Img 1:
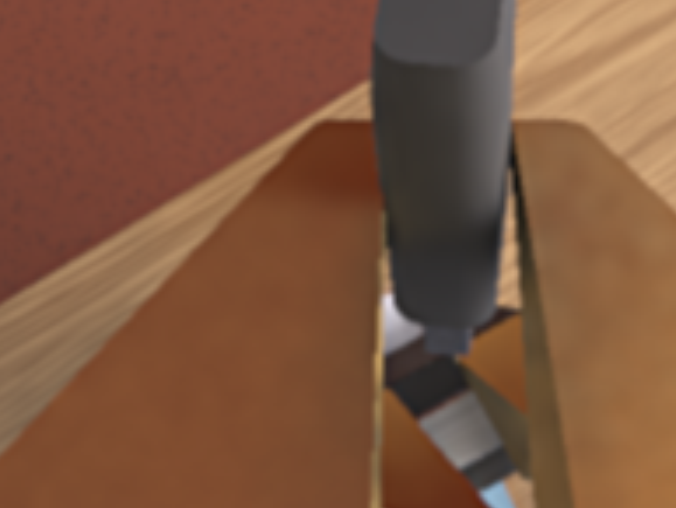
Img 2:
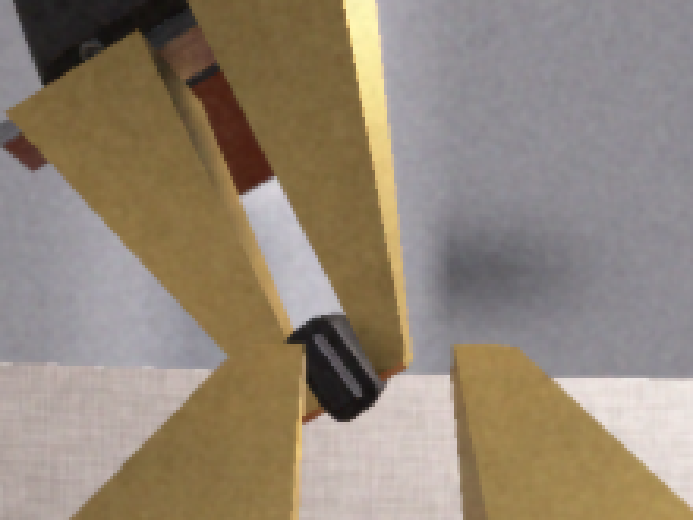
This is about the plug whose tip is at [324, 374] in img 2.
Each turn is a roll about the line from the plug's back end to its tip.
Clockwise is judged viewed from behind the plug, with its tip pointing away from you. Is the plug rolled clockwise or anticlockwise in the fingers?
Clockwise
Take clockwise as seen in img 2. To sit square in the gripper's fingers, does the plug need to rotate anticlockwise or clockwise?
Clockwise
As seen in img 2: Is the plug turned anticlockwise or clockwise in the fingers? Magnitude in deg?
7° anticlockwise
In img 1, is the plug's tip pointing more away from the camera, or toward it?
Away
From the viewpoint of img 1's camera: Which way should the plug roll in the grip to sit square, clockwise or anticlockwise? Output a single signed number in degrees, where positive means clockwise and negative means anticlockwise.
-7
